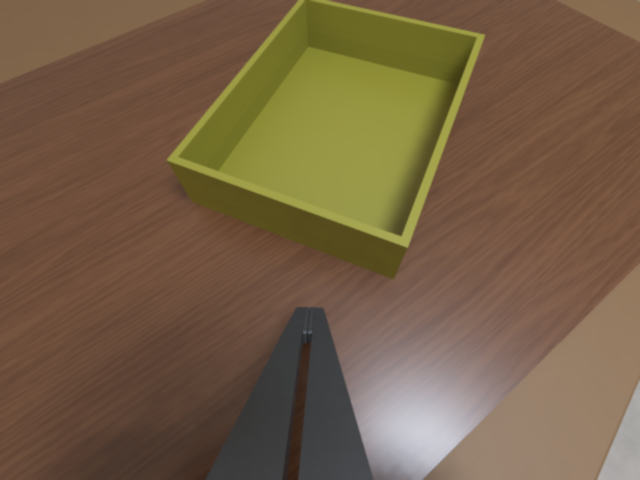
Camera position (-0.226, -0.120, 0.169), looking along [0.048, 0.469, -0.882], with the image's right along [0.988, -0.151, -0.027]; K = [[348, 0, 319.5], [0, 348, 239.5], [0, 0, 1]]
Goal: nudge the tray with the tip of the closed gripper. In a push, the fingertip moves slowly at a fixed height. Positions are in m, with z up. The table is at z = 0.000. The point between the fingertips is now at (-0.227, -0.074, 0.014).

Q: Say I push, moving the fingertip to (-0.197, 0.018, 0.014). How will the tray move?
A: It slides along with almost no turn.

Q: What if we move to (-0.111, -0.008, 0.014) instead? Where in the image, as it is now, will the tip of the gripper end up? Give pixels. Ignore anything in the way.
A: (500, 166)

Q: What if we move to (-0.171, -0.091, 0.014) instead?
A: (441, 329)
